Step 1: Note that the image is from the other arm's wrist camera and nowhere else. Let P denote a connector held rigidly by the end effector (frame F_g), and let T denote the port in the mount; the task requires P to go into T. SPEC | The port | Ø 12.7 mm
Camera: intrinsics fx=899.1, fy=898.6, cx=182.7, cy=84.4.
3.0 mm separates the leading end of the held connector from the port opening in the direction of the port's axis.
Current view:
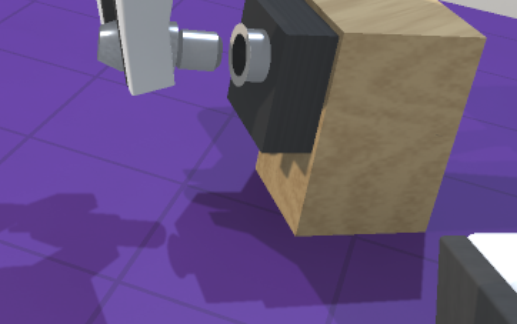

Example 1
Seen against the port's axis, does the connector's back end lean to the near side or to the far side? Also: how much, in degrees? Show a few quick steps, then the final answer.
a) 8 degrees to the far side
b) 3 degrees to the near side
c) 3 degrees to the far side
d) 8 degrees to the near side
Tip at (219, 52)
30 mm back along its center line: (120, 44)
If it were straight, that would be at (122, 49)
The difference has a component of 3.1 px to the far side
At about 0.74 px/mm, that's 3.1 / 0.74 = 4.2 mm
Its back end leans asin(4.2 / 30) = 8° that way, so its tip points to the near side
Answer: a
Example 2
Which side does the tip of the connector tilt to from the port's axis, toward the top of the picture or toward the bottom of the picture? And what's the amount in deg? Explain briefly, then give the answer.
Tip at (219, 52)
30 mm back along its center line: (120, 44)
If it were straight, that would be at (122, 49)
The difference has a component of 5.1 px toward the top of the picture
At about 3.4 px/mm, that's 5.1 / 3.4 = 1.5 mm
Its back end leans asin(1.5 / 30) = 3° that way, so its tip points toward the bottom of the picture
Answer: Down, 3 degrees
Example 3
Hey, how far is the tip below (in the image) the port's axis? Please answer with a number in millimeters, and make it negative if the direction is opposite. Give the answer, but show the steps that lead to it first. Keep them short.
Tip at (219, 52), port at (239, 54)
Gap along the axis ≈ 3.0 mm
Pushed straight in, it lands at (229, 52)
Its miss has a component of 2.2 px toward the top of the picture
Scale that way ≈ 3.36 px/mm
Offset = 2.2 / 3.36 = 0.7 mm
Answer: -0.7
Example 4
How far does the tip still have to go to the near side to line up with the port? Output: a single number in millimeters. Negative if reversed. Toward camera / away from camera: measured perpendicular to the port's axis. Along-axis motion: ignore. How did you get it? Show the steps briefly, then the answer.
Tip at (219, 52), port at (239, 54)
Gap along the axis ≈ 3.0 mm
Pushed straight in, it lands at (229, 52)
Its miss has a component of 9.9 px to the far side
Scale that way ≈ 1.13 px/mm
Offset = 9.9 / 1.13 = 8.8 mm
Answer: +8.8
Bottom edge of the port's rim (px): (238, 76)
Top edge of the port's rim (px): (239, 33)
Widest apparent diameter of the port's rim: 43 px
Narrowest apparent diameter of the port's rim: 15 px
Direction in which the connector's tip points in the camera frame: [0.99, 0.07, 0.15]
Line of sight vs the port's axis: 70 degrees
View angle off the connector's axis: 79 degrees
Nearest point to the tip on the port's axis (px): (229, 54)
